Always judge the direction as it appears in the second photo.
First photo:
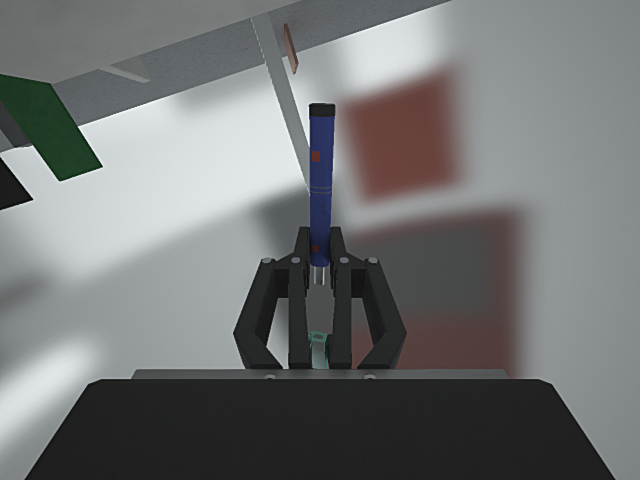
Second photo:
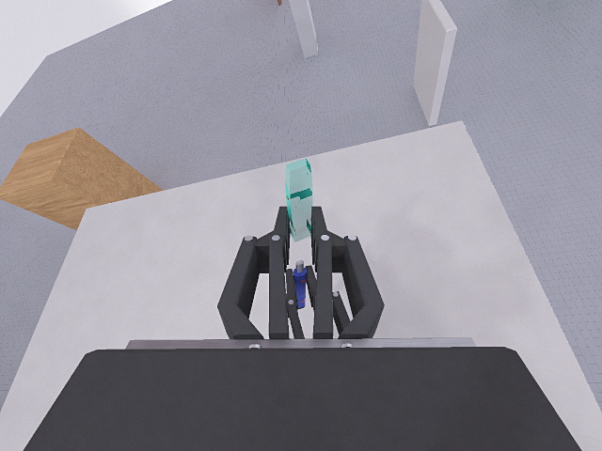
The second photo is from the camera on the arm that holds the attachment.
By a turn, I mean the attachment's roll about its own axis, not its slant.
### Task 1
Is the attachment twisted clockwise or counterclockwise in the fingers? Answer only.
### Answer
counterclockwise
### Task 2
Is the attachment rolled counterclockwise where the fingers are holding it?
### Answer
yes
